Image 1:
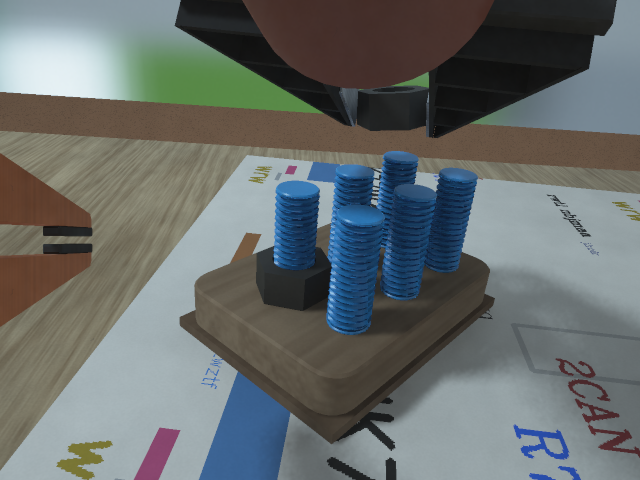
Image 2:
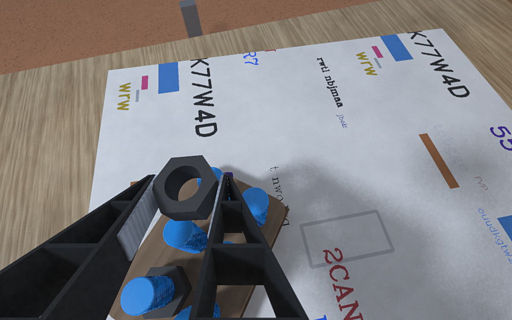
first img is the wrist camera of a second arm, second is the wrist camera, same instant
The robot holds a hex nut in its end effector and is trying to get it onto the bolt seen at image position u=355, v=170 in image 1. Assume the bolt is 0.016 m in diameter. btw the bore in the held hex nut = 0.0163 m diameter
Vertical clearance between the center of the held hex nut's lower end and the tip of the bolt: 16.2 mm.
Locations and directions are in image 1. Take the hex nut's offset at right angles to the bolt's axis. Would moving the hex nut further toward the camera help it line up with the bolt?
Yes
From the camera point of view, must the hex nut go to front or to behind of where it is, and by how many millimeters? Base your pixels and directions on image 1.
To front, 12.9 mm
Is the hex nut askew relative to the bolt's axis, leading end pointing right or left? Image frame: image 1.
right
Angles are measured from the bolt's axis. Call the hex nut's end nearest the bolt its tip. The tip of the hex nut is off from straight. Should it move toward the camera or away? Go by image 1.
away
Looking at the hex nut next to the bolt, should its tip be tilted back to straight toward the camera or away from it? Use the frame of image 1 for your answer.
Its tip should be tilted back away from the camera.
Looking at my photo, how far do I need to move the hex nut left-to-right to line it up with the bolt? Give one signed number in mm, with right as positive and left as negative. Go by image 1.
-12.8 mm
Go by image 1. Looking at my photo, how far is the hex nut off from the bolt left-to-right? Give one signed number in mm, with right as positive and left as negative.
+12.8 mm
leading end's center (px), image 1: [393, 124]
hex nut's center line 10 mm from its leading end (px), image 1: [393, 99]
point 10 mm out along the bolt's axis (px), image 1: [358, 145]
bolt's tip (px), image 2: [177, 230]
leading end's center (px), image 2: [194, 193]
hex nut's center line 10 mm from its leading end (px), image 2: [186, 185]
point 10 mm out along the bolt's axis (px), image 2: [171, 227]
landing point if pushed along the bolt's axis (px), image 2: [201, 203]
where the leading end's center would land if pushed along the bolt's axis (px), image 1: [388, 163]
